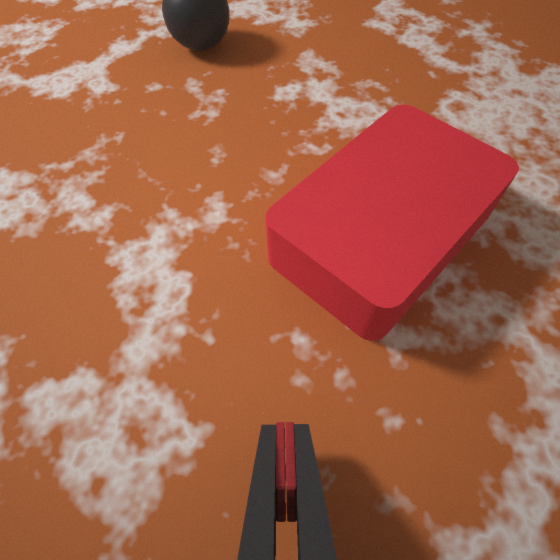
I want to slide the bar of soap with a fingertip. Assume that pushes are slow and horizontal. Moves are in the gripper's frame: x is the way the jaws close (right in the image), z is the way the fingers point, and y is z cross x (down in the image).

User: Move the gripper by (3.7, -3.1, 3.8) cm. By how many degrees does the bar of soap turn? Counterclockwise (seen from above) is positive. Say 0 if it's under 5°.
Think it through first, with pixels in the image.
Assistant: The push goes from (285, 436) to (394, 282).
In the image, it goes mostly up.
The center of mass is at (389, 212). Projected to the push's height, it's at (387, 219).
The push's line passes right of the center of mass.
Pushing up, right of the center of mass, turns it counterclockwise.
Answer: 12
